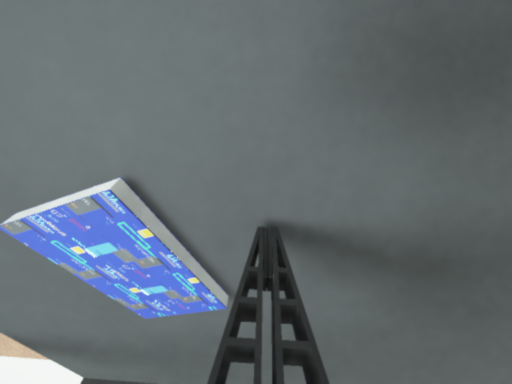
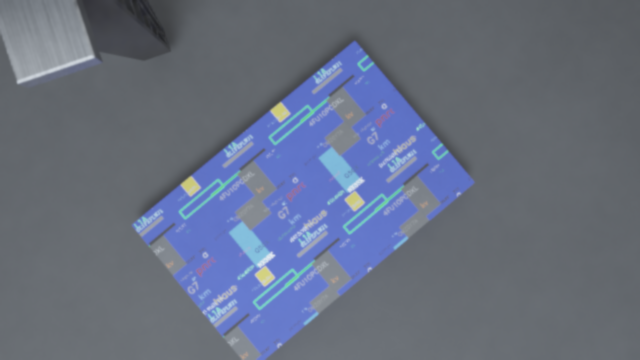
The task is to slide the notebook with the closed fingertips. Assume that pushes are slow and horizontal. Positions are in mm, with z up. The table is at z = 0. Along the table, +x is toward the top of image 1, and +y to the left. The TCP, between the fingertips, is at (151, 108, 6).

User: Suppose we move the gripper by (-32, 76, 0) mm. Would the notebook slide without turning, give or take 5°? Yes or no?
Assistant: Yes
